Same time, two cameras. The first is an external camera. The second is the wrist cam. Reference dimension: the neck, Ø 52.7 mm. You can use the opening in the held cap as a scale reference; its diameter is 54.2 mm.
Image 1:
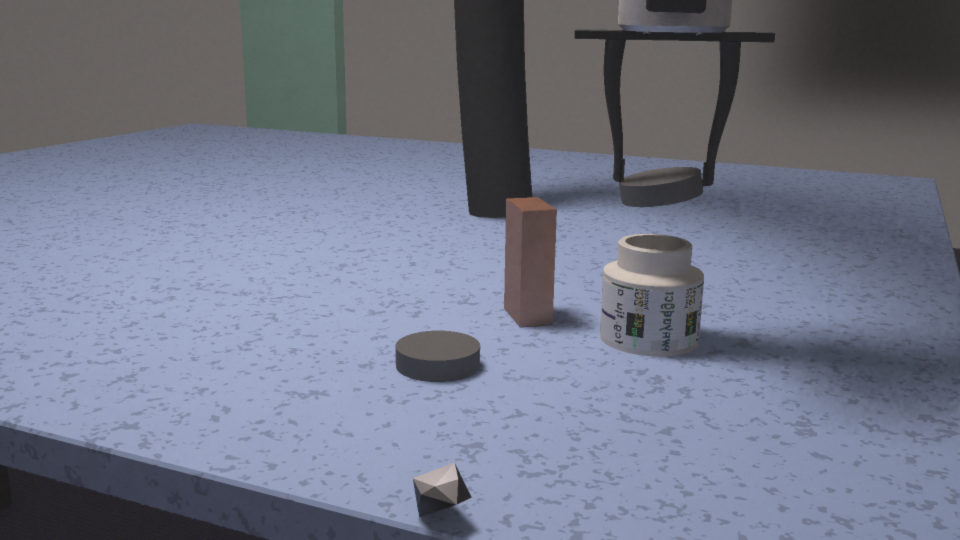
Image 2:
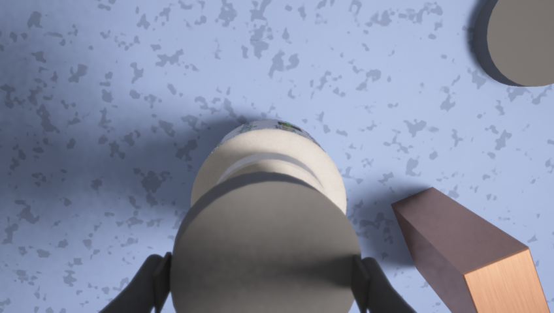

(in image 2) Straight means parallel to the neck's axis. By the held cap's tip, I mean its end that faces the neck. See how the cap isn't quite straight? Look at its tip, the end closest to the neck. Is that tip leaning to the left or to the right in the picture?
Left

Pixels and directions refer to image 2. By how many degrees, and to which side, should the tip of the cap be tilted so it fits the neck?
11° to the right

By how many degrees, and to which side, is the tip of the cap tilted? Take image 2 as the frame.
11° to the left

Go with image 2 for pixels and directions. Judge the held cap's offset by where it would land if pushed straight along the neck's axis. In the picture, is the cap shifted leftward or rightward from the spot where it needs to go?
It's shifted leftward.

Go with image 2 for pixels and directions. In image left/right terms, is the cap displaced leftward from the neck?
Yes

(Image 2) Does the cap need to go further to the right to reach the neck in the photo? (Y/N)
Y
